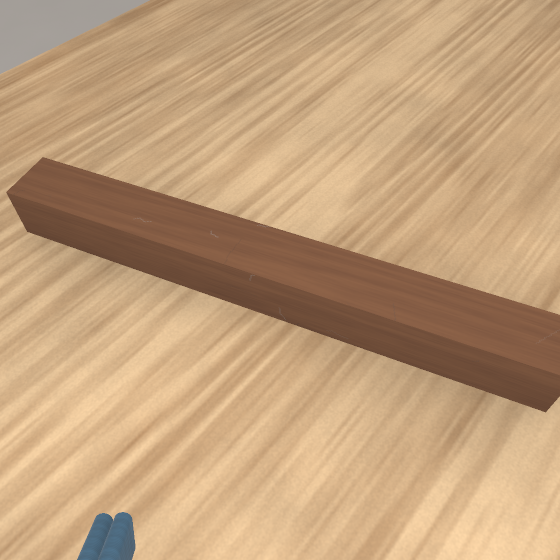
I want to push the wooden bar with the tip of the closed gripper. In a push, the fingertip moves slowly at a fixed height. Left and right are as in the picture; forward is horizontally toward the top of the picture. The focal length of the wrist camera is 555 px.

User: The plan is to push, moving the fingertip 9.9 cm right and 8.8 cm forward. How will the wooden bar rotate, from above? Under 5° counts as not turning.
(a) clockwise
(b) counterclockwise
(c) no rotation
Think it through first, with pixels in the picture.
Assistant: The push goes from [116, 530] to [481, 232].
In the picture, it goes mostly right.
The center of mass is at [265, 270].
The push's line passes below the center of mass.
Pushing right, below the center of mass, turns it counterclockwise.
Answer: b

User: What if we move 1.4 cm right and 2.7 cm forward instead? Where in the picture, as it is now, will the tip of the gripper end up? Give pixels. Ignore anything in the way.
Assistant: [192, 412]
